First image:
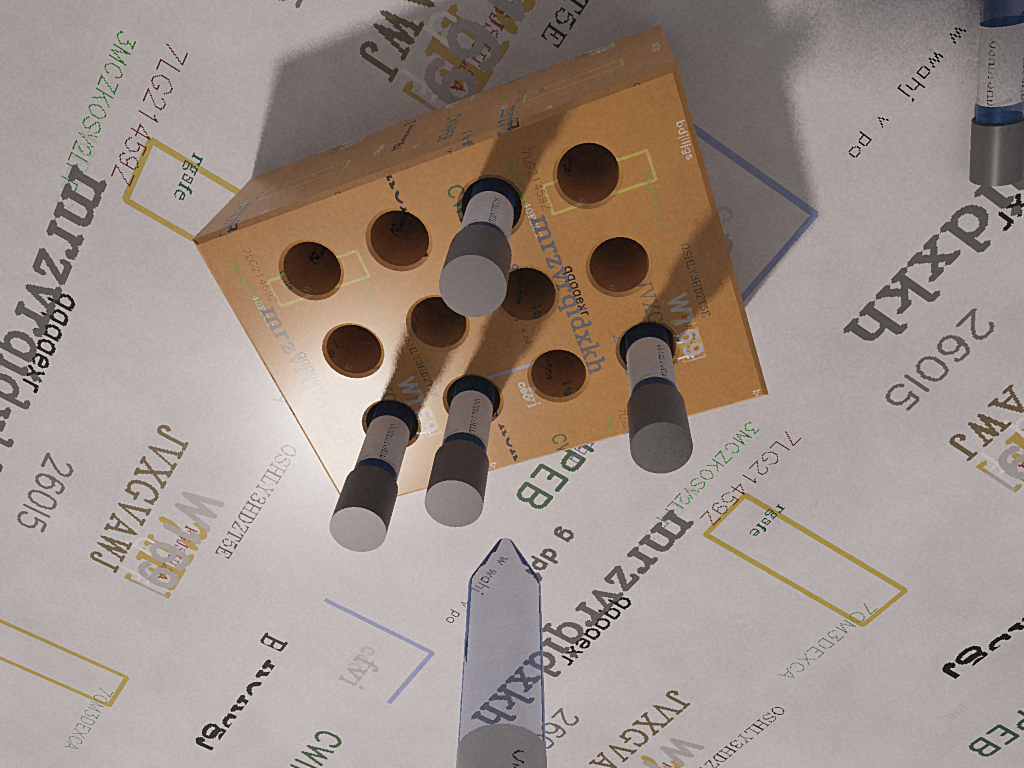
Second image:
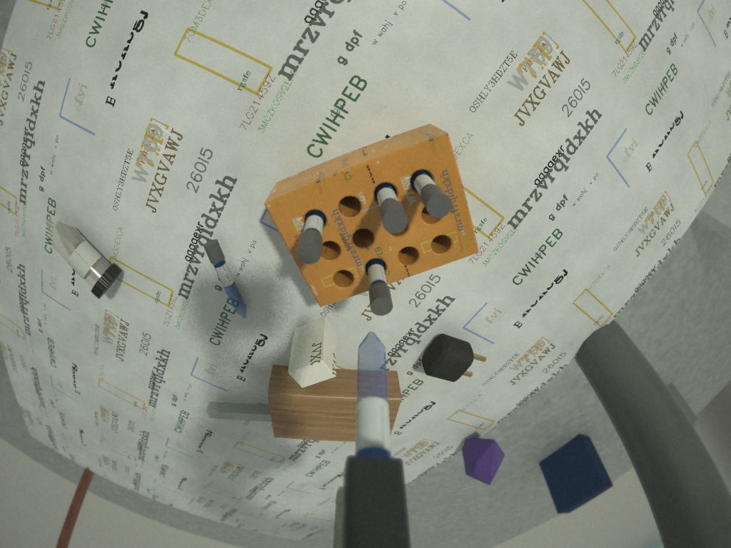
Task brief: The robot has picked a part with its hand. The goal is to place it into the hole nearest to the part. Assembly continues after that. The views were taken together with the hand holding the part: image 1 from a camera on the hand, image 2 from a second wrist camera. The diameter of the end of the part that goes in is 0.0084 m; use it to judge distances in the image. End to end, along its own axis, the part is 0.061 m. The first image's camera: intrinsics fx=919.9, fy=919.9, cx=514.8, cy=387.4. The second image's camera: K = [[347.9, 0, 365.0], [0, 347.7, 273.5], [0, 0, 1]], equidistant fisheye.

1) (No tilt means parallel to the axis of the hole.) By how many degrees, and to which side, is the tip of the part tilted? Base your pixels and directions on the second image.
3° to the right
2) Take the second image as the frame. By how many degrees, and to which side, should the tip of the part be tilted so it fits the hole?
3° to the left
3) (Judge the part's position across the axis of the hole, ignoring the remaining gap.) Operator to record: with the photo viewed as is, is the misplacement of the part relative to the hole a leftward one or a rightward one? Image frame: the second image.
Leftward
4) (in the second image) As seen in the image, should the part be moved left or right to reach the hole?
Right
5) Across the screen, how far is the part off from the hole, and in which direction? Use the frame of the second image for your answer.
0.8 mm to the left
